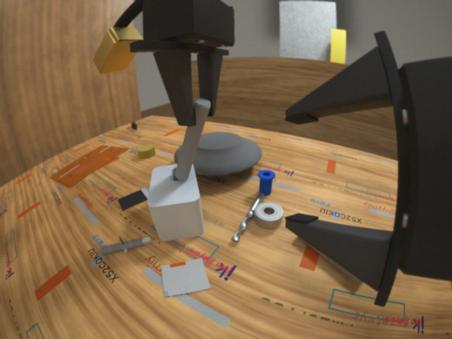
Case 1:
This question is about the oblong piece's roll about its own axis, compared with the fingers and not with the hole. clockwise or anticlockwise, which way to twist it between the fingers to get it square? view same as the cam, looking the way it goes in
clockwise
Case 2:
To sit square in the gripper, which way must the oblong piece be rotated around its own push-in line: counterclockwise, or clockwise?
It must be rotated clockwise, by 25 degrees.
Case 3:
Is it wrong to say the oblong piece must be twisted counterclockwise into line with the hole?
No
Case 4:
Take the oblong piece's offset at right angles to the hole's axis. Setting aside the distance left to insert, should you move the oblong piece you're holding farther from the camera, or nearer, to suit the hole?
Farther
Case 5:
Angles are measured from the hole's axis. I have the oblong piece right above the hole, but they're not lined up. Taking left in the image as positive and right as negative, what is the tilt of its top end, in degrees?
-19°
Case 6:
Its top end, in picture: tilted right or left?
right
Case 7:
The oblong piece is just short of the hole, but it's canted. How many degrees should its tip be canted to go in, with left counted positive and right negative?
-19°
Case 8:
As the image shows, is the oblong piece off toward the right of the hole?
Yes
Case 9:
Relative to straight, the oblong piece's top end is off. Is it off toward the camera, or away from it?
toward
